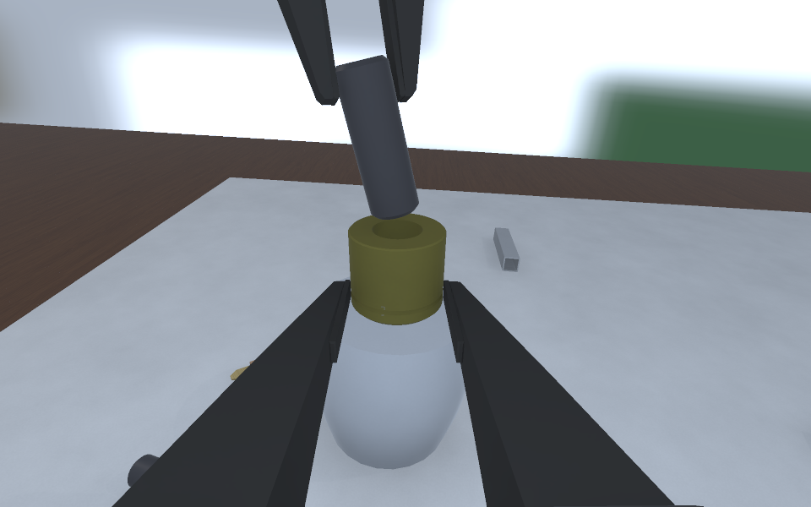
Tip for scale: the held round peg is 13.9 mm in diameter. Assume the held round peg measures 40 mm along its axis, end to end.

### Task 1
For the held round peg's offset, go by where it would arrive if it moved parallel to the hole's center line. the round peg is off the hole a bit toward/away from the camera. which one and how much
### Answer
away, 2.2 mm
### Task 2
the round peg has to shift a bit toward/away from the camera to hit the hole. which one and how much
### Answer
toward, 2.2 mm
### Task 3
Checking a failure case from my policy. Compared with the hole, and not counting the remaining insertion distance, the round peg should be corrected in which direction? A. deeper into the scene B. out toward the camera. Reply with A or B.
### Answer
B
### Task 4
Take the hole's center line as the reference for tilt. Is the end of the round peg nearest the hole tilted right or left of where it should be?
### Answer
right
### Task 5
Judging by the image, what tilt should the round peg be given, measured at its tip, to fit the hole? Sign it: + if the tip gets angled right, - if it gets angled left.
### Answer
-13°
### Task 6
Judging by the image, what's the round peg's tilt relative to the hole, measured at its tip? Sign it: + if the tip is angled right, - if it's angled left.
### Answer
13°
